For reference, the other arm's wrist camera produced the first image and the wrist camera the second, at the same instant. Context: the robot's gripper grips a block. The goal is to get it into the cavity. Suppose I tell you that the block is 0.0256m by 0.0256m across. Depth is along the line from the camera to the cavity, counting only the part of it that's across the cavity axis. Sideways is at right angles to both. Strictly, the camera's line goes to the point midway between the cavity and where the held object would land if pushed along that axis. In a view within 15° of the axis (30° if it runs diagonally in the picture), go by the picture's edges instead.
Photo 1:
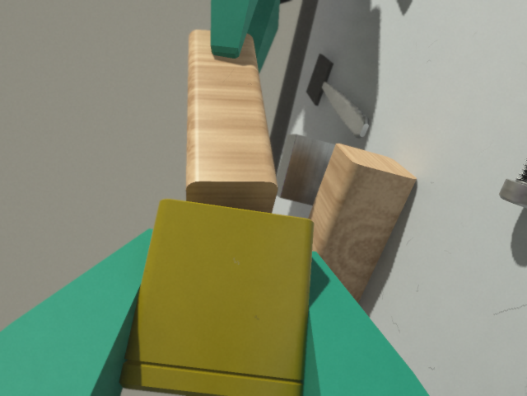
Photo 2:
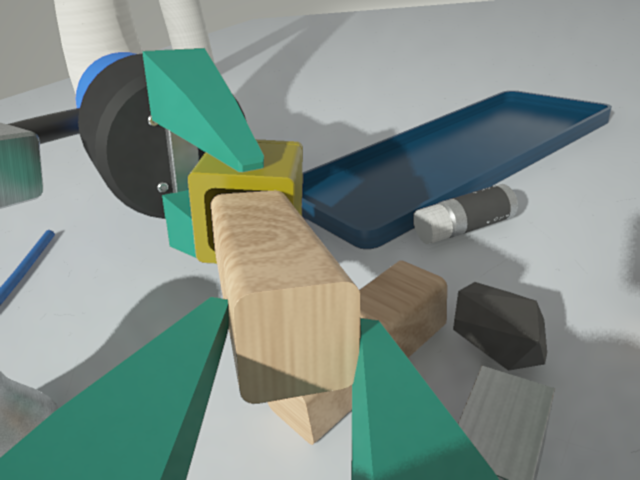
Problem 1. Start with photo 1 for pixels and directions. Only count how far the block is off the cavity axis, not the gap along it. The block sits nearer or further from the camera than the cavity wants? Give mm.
Further, 4.4 mm.
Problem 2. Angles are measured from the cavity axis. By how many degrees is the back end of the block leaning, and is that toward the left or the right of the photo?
10°, toward the left.
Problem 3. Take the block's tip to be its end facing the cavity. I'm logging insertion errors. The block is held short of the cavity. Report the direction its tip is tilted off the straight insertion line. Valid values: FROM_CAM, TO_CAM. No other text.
TO_CAM
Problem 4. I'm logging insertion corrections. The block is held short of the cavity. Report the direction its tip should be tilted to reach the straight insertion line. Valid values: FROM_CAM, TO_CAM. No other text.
FROM_CAM
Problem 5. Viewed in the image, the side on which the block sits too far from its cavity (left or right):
Left
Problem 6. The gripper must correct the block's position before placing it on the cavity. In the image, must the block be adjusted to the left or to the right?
To the right
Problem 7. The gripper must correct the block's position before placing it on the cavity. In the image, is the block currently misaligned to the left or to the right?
To the left
